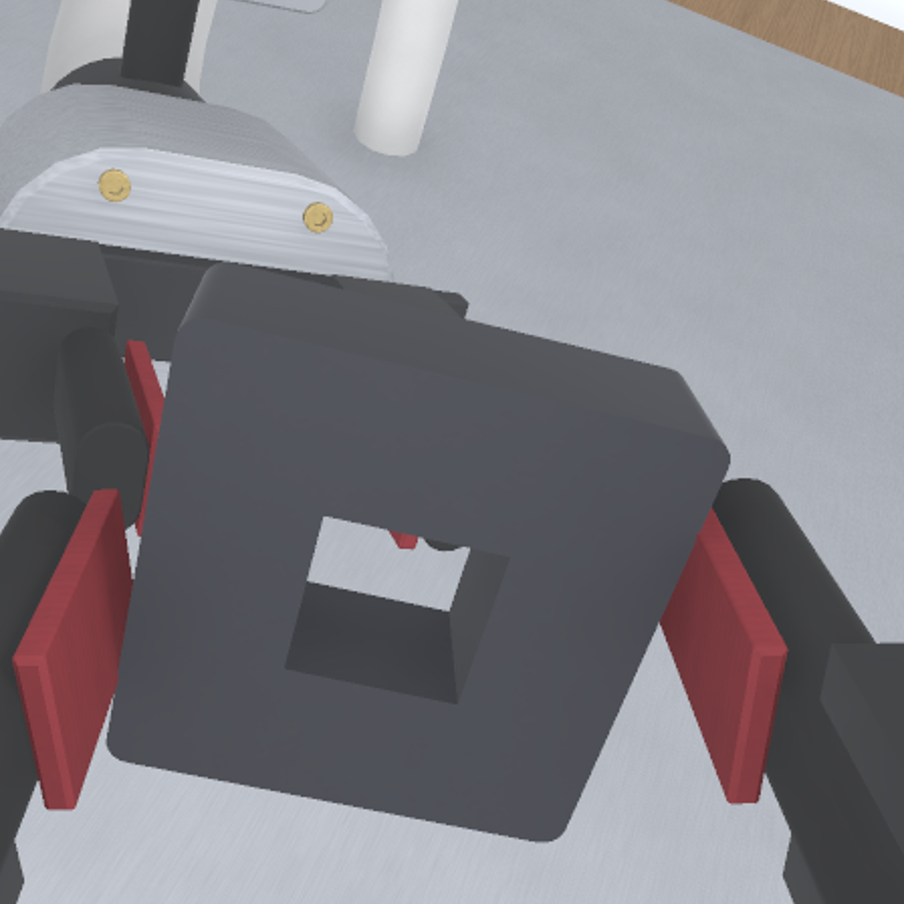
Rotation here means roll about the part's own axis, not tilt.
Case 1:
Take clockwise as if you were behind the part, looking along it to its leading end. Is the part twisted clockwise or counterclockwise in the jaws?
clockwise
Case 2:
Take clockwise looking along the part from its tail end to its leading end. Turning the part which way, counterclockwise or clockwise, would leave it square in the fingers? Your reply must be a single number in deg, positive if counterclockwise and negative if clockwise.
15
